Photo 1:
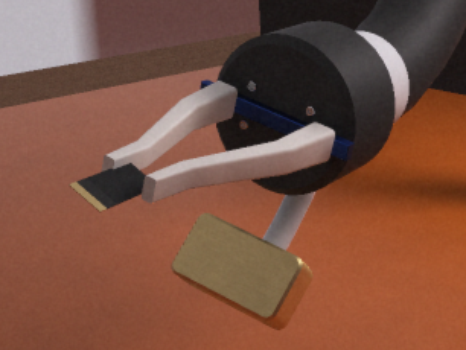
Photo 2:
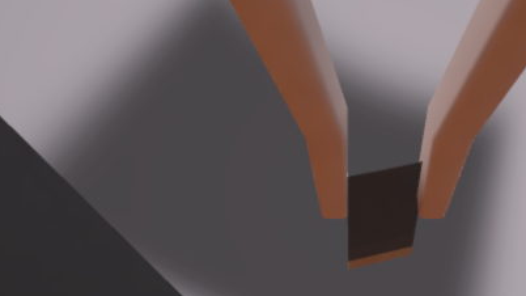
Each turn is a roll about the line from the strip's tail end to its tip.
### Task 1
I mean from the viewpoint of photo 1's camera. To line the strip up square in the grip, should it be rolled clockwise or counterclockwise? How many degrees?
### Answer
15° counterclockwise
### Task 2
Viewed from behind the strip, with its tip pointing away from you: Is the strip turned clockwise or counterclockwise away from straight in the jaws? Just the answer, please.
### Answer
Counterclockwise
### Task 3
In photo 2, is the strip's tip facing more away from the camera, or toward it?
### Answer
Away
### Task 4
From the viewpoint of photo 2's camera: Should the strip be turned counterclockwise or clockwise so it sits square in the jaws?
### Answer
Clockwise
